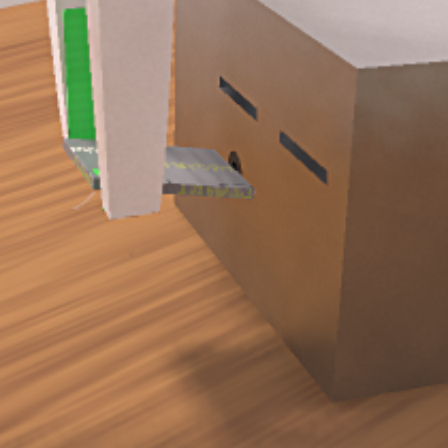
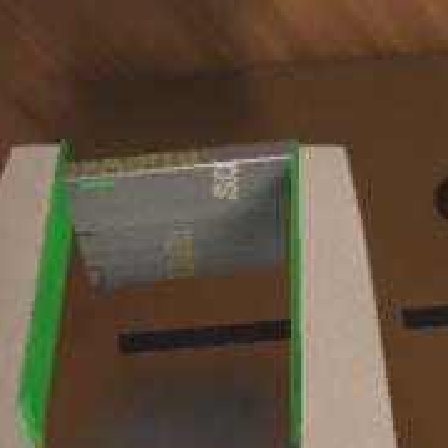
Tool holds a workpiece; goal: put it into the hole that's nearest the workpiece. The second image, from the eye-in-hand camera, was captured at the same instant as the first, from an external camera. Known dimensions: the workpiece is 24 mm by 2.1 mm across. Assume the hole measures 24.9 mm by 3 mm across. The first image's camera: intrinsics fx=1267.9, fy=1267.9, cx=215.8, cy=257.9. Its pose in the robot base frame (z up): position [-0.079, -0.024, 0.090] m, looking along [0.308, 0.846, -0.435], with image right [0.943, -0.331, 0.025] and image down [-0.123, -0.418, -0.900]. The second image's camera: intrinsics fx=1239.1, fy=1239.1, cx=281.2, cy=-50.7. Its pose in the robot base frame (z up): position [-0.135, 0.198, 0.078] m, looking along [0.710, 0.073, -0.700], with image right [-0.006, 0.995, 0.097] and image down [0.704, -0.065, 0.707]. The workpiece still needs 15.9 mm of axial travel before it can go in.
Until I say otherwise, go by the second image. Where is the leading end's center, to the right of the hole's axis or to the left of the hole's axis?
Left
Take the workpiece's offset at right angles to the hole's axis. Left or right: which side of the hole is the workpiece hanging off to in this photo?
left
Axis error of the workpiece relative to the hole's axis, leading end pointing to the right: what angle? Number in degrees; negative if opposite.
0
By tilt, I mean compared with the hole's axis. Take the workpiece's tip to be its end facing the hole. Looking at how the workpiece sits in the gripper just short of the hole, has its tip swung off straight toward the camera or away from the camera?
Its tip has swung 10° away from the camera.
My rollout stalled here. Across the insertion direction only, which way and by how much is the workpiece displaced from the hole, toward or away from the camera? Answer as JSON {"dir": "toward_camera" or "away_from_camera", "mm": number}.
{"dir": "away_from_camera", "mm": 1}
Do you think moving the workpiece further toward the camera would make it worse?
No
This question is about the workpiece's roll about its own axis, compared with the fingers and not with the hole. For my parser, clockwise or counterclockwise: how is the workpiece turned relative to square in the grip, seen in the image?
counterclockwise
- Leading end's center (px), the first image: x=233, y=173
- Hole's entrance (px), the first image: x=302, y=156
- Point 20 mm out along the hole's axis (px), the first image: x=209, y=166
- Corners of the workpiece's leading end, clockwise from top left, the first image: x=214, y=149, x=255, y=188, x=253, y=199, x=212, y=159
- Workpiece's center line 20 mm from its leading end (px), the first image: x=137, y=166
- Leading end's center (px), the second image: x=187, y=269
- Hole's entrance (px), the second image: x=211, y=336
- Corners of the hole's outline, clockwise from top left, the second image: x=117, y=333, x=302, y=317, x=304, y=338, x=118, y=354
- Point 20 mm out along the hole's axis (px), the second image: x=205, y=257
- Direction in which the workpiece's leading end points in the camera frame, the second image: [-0.03, 0.57, 0.82]
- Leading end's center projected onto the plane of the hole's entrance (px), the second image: x=192, y=330
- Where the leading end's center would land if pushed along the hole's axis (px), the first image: x=307, y=165
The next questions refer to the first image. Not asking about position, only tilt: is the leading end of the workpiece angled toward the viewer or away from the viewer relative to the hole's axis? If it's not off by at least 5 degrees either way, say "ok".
ok
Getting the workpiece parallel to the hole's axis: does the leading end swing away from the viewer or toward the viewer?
Toward
